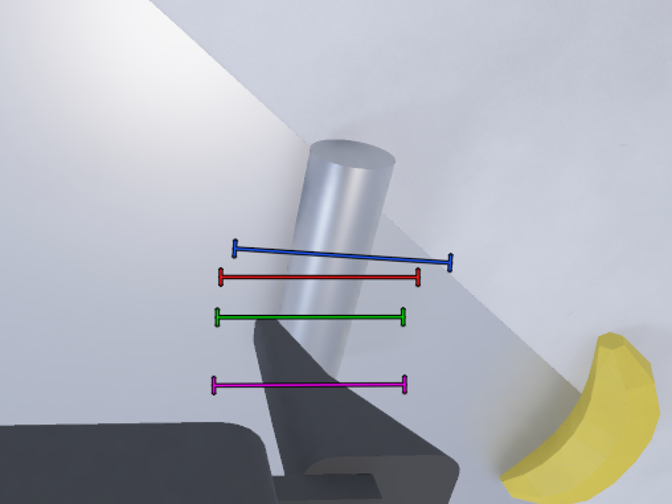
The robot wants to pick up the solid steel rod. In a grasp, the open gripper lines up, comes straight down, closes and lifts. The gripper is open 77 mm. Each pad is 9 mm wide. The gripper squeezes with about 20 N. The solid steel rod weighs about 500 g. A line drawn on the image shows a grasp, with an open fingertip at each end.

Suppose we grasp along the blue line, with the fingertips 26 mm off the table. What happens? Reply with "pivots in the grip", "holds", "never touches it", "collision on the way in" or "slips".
slips
